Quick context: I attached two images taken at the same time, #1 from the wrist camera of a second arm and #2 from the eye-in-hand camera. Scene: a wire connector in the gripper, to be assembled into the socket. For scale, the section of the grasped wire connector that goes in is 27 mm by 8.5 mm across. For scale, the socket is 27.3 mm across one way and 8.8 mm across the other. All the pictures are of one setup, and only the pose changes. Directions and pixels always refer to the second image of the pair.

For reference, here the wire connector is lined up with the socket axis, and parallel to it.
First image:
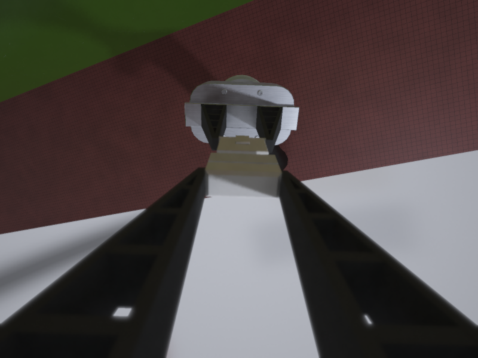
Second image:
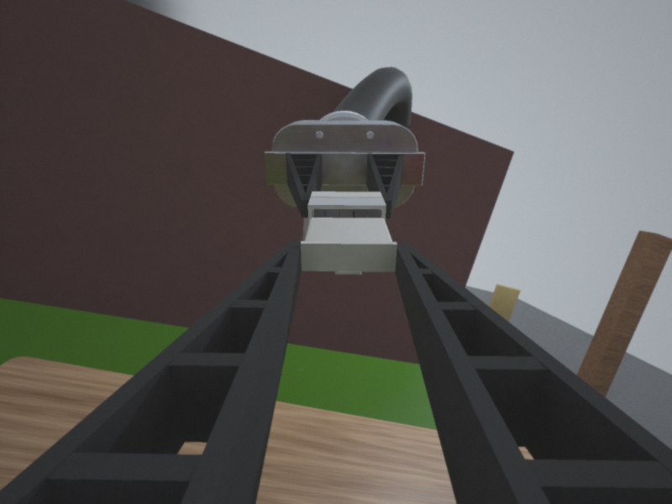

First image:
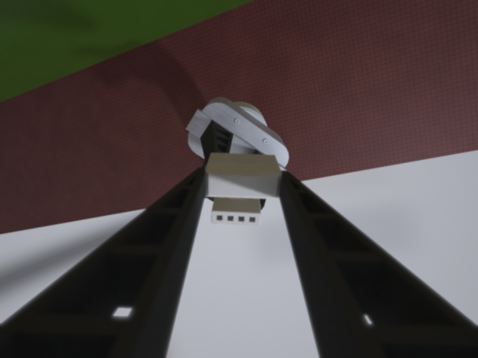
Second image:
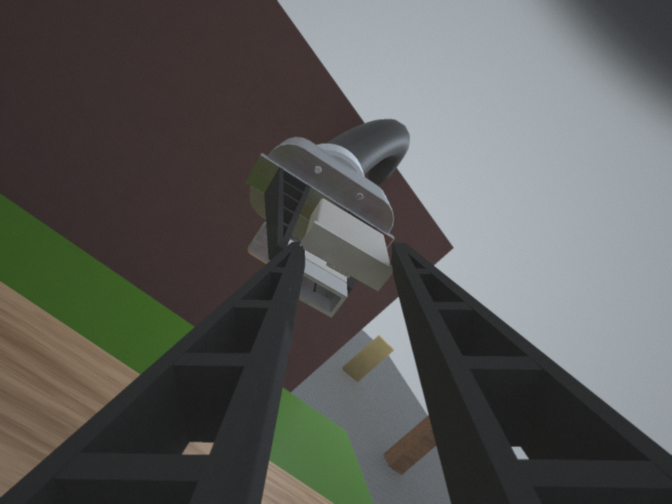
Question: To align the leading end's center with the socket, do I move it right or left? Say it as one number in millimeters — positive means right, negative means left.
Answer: -13.0
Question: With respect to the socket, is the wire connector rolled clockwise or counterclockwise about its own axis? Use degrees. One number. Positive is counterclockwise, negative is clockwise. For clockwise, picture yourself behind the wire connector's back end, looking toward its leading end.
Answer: 1
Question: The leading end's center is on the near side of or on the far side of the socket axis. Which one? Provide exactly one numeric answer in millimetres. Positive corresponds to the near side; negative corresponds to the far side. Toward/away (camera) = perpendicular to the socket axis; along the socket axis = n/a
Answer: 29.8
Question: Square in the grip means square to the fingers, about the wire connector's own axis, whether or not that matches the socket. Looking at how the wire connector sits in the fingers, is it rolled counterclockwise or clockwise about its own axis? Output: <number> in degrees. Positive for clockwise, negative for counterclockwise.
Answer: 32
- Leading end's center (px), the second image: (347, 225)

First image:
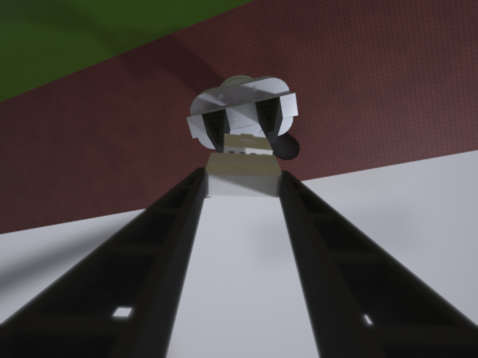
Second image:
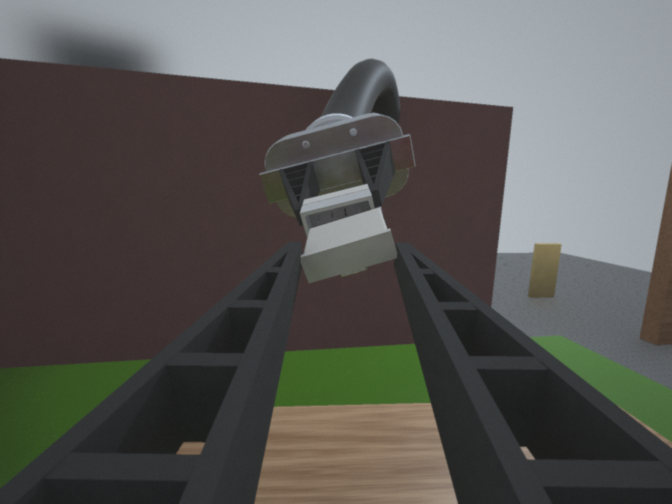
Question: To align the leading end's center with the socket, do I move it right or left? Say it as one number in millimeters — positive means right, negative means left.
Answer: -2.9
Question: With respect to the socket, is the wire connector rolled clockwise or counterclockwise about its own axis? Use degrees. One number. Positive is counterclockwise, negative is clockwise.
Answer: 4
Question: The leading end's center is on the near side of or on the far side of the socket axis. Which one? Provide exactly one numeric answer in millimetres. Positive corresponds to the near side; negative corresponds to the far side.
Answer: 1.3
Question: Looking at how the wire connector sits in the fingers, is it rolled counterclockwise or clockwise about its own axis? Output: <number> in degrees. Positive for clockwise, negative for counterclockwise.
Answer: -18
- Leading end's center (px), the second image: (347, 228)
